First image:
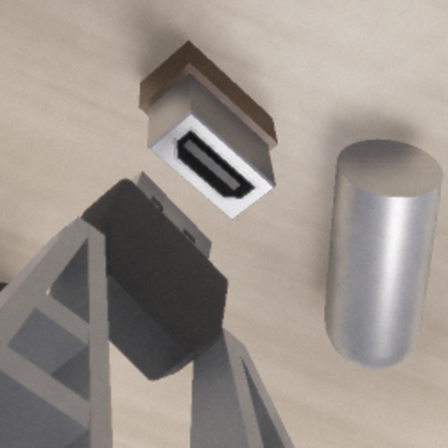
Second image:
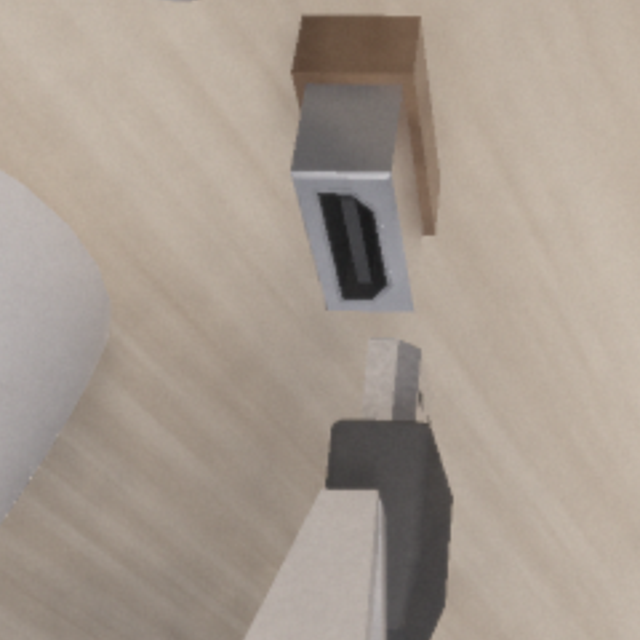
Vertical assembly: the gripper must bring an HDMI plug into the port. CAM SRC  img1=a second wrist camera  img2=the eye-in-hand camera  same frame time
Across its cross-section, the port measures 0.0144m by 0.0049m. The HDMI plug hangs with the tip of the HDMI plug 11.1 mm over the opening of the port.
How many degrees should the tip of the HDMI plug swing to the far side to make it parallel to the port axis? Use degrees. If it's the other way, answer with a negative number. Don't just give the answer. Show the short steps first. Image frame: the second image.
Tip at (404, 370)
20 mm back along its center line: (387, 571)
If it were straight, that would be at (385, 551)
The difference has a component of 25.0 px to the far side
At about 5.52 px/mm, that's 25.0 / 5.52 = 4.5 mm
Its back end leans asin(4.5 / 20) = 13° that way, so its tip points to the near side
=> 13
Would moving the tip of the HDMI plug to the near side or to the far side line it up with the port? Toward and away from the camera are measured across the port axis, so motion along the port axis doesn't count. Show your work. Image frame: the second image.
The second image: tip at (404, 370), port at (355, 249)
The first image: tip at (166, 215), port at (212, 168)
Let g be the gap along the axis, d the offset away from the second image's camera, and s the offset to the right in the second image
s ≈ 6.0 mm
In the second image it looks 10.3 mm out along the axis: 0.73 g + 0.68 d - 0.02 s = 10.3
In the first image it looks 6.0 mm out along the axis: 0.56 g - 0.73 d + 0.38 s = 6.0
Solving: g = 11.1 mm, d = 3.4 mm
=> near side
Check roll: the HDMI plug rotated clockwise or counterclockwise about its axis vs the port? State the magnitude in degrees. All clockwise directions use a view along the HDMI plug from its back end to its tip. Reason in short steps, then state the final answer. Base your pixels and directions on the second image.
Across its tip, its midline runs from (381, 369) to (428, 371)
Matched to the port, that would run from (381, 369) to (428, 371)
So it's rolled about 0°
=> 0°
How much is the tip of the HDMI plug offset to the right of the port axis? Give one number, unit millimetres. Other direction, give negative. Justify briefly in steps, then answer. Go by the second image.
Tip at (404, 370), port at (355, 249)
Gap along the axis ≈ 11.1 mm
Pushed straight in, it lands at (414, 283)
Its miss has a component of 61.8 px right
Scale that way ≈ 10.33 px/mm
Offset = 61.8 / 10.33 = 6.0 mm
=> 6.0
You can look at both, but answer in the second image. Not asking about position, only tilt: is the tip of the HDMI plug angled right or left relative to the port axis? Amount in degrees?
left, 1°
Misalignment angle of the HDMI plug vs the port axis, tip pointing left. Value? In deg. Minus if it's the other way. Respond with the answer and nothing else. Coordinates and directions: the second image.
1
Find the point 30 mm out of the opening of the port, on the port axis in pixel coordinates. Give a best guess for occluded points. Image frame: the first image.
(223, 313)
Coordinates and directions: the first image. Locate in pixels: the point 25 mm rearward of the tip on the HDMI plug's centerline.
(132, 319)
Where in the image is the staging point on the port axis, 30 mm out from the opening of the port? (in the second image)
(319, 512)
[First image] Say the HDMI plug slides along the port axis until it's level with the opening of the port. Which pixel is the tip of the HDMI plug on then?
(166, 169)
